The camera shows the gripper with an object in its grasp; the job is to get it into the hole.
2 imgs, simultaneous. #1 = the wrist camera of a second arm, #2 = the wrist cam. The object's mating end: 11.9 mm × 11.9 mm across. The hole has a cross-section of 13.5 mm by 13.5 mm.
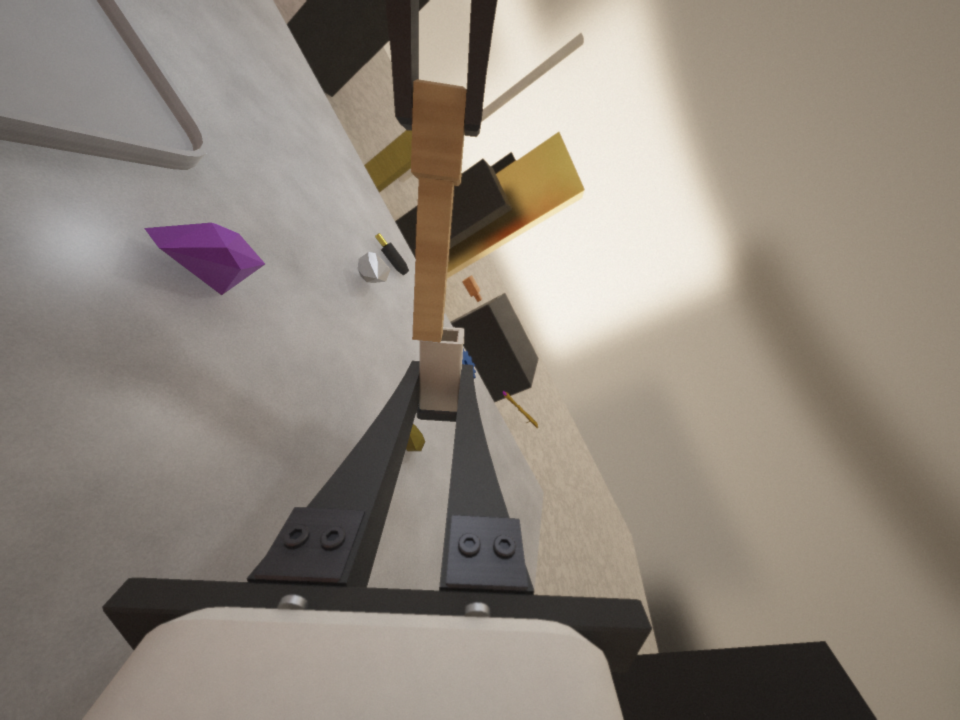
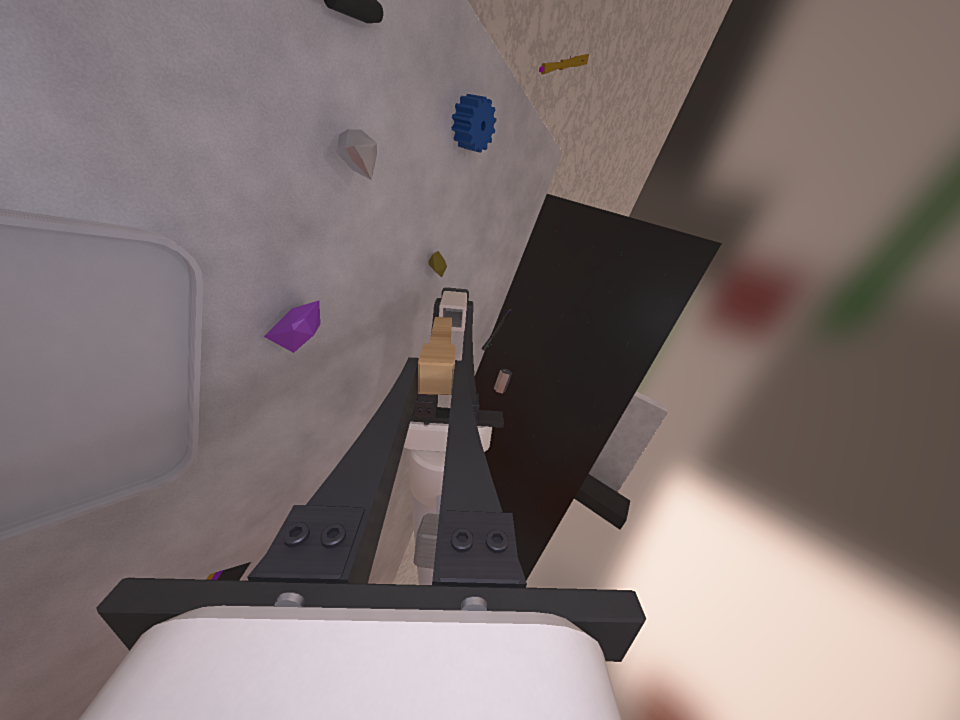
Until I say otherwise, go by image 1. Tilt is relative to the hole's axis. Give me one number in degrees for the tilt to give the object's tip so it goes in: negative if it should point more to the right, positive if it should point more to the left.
-2°
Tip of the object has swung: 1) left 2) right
1
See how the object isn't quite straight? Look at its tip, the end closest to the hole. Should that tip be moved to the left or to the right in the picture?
Right
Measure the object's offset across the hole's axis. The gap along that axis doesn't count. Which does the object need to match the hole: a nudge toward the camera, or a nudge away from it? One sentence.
It needs a nudge away from the camera.
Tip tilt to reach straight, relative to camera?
4° away from the camera.
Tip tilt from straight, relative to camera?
4° toward the camera.
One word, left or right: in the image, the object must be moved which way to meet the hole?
right
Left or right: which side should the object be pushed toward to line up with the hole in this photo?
right
